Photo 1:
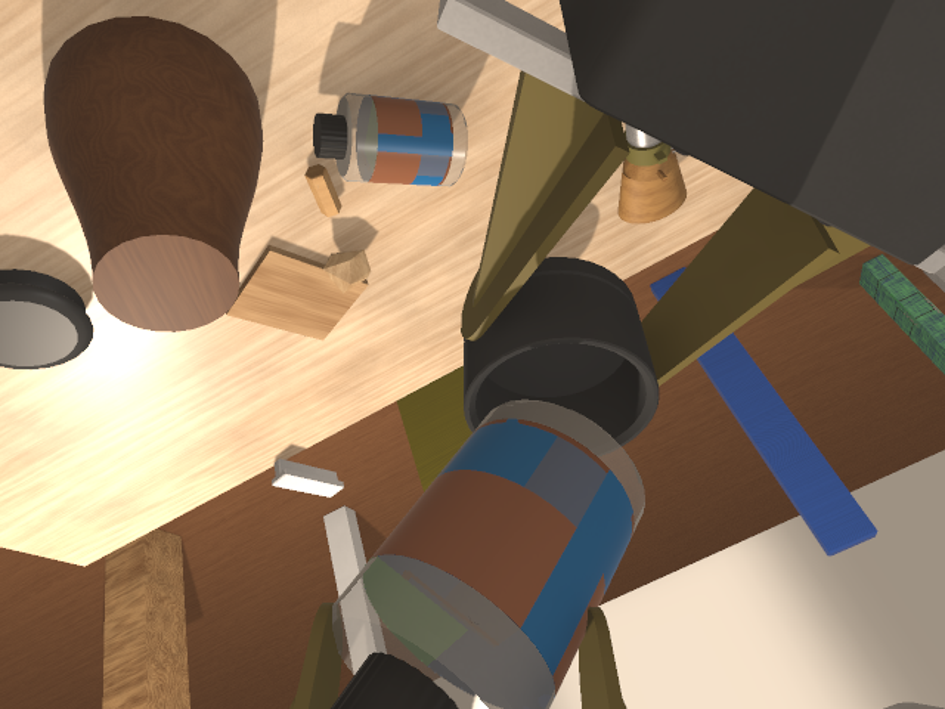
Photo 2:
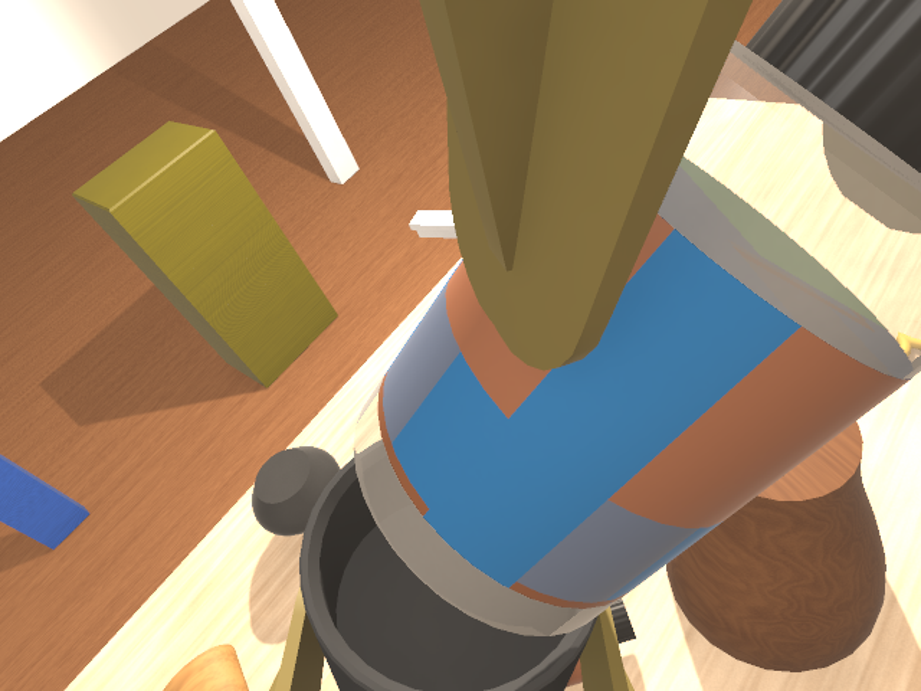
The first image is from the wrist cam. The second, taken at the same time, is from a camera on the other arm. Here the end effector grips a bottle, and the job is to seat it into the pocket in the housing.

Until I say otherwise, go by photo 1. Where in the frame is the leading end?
(560,466)
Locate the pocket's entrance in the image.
(560,408)
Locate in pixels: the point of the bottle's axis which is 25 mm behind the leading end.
(507,550)
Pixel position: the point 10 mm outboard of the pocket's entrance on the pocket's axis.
(565,441)
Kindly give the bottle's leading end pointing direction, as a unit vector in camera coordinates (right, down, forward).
[0.51, -0.55, 0.66]
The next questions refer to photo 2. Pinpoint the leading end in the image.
(484,494)
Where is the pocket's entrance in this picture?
(453,544)
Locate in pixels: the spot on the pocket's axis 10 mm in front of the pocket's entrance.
(453,512)
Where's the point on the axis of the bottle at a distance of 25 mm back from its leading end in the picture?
(603,366)
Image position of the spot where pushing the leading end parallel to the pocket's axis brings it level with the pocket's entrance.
(478,560)
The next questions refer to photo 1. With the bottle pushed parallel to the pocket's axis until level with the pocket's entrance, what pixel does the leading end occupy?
(552,397)
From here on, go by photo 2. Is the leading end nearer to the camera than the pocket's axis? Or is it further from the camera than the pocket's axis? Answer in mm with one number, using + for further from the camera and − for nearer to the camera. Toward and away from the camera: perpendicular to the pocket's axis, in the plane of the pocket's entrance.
-2.5
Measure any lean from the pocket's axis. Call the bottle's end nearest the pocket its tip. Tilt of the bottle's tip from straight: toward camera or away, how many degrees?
Toward, 12°
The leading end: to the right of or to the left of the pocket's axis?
Right
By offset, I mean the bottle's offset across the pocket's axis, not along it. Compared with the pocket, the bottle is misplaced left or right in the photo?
Right
